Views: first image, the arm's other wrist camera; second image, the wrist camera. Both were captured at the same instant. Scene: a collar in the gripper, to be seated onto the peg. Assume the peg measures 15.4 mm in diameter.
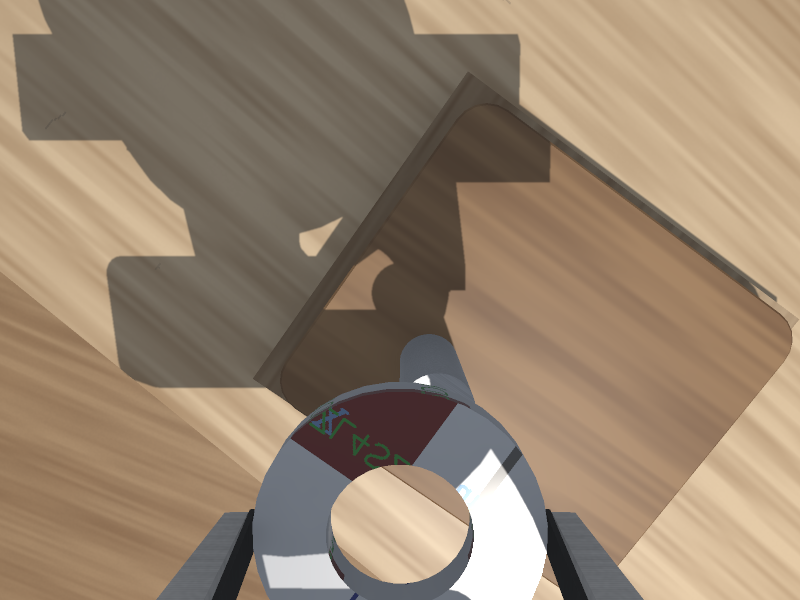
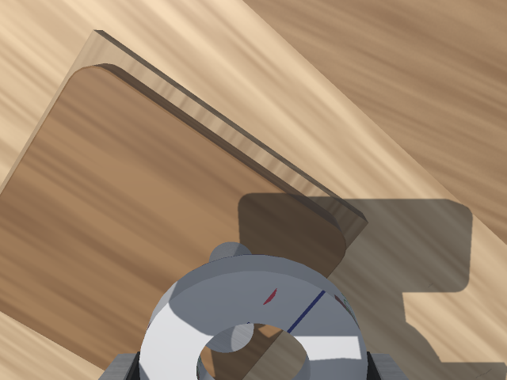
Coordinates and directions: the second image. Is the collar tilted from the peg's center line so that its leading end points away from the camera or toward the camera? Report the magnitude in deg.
toward, 3 degrees

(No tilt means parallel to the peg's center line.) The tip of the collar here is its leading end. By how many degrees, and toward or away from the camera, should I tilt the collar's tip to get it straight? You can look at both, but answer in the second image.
3 degrees, away from the camera.

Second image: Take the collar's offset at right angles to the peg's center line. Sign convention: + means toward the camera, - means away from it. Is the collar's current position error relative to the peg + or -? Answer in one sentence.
The error is +.

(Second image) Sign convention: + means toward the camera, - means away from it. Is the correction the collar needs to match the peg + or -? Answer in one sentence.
The correction is -.
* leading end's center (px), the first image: (400, 517)
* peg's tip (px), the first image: (437, 410)
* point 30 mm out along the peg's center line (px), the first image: (448, 469)
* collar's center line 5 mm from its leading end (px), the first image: (400, 530)
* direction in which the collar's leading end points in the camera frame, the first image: [0.01, -0.09, 1.00]
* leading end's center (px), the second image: (253, 349)
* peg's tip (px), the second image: (225, 328)
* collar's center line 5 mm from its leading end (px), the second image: (253, 365)
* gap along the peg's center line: 25 mm
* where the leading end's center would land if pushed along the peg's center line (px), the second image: (253, 293)
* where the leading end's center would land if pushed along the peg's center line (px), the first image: (400, 460)

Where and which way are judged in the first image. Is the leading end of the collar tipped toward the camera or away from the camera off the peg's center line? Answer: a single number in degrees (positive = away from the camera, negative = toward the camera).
+3

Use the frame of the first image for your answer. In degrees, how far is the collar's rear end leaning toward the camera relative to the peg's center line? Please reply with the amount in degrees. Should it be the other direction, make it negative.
+3
